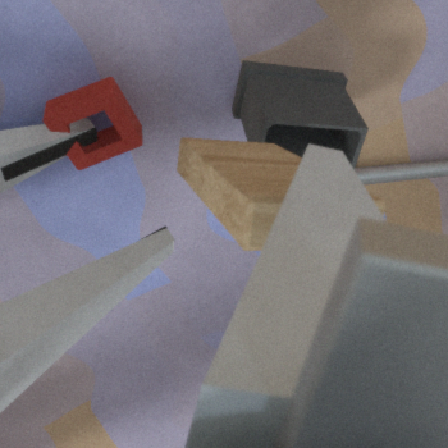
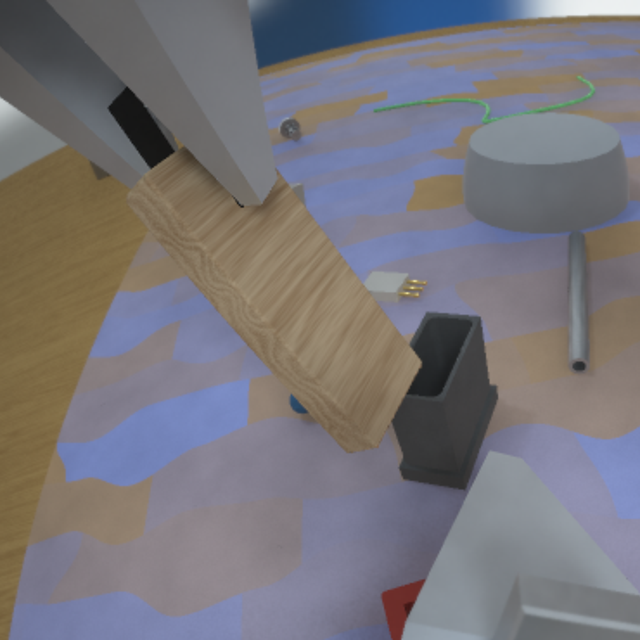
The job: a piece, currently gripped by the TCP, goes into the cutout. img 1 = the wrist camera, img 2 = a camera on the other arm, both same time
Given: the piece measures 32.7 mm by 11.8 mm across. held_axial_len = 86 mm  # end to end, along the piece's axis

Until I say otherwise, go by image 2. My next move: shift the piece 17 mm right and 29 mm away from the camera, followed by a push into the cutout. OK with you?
No. Swing the piece's back end 21° right and 15° towards the camera, pivoting on its tip. Then make that move, and push it straight in.
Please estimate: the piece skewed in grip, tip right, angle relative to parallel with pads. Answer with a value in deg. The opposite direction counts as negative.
25
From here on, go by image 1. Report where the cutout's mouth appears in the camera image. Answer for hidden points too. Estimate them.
(312, 146)
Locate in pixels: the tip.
(226, 157)
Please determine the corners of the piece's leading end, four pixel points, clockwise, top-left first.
(182, 139), (271, 145), (268, 173), (179, 168)
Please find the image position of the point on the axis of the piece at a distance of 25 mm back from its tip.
(245, 171)
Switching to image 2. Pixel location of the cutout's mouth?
(433, 352)
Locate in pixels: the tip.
(387, 408)
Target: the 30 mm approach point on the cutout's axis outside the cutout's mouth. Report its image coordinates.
(417, 276)
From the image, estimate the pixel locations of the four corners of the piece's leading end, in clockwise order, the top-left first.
(395, 373), (420, 366), (378, 447), (352, 452)
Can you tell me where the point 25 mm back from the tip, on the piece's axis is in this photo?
(331, 341)
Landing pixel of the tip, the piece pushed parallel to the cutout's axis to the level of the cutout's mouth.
(395, 432)
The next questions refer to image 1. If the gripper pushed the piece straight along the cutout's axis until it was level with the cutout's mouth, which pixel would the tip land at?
(222, 140)
